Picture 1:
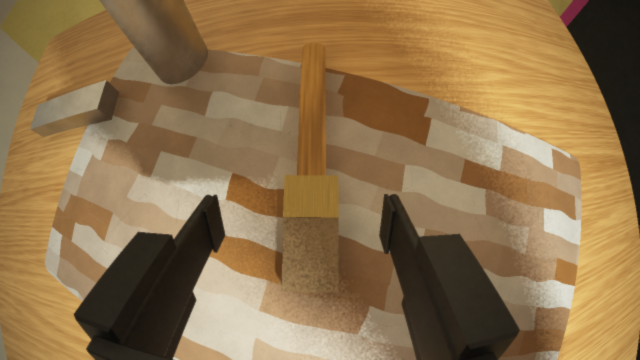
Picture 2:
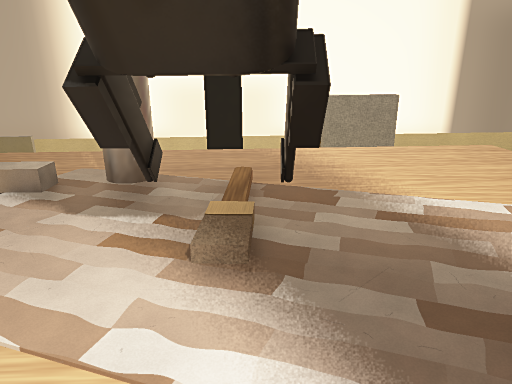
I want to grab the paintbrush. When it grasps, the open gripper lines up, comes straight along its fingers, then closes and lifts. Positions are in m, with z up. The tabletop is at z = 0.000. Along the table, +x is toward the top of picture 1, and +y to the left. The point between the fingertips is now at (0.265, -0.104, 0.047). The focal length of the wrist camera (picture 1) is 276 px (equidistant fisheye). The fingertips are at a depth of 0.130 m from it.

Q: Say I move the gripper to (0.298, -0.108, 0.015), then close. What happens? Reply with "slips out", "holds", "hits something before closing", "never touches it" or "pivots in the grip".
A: holds

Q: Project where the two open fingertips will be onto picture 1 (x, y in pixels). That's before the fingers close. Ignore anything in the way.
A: (248, 170) and (372, 169)

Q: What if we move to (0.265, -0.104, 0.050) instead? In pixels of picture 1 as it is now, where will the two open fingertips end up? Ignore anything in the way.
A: (219, 214) and (382, 214)

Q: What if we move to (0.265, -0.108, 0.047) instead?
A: (228, 215) and (388, 215)

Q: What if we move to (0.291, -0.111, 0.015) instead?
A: (252, 180) and (378, 180)
